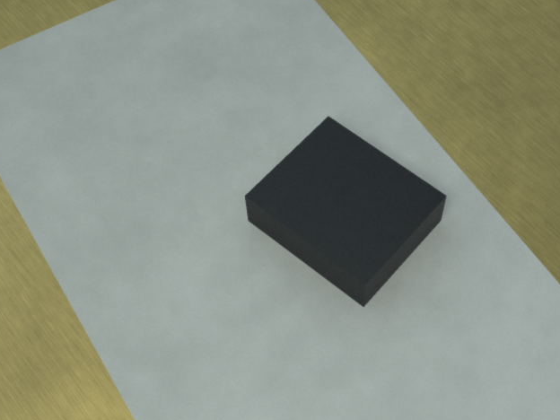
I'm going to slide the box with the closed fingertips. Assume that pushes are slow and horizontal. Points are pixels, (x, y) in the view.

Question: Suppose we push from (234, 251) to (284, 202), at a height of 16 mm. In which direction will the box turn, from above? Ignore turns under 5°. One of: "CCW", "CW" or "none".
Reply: CW
